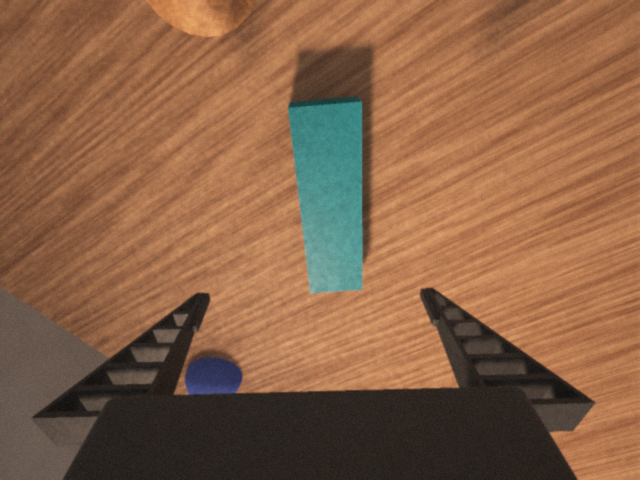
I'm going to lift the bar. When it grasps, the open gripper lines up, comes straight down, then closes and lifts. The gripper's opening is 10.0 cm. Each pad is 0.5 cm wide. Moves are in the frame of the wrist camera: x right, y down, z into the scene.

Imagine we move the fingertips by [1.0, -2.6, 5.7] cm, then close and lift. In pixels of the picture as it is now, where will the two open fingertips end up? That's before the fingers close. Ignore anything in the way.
[256, 241] and [408, 238]

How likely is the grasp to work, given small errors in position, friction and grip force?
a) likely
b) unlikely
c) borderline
a

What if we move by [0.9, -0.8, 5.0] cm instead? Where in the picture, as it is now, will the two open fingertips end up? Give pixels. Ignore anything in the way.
[252, 268] and [409, 265]

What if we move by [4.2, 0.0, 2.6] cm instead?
[301, 287] and [479, 283]
